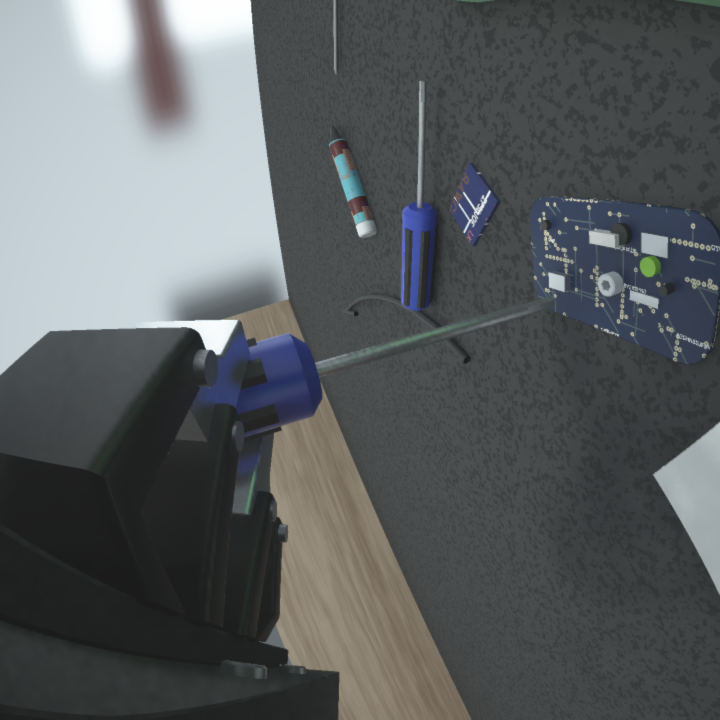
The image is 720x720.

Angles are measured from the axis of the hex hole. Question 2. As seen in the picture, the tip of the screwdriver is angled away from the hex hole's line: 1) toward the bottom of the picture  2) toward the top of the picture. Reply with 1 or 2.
1
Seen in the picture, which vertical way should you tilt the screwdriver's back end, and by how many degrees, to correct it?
Down, 1.7°
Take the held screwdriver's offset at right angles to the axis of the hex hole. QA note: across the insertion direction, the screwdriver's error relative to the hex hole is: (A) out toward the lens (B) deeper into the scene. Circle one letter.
B
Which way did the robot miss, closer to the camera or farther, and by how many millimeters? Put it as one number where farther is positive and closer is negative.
+0.9 mm
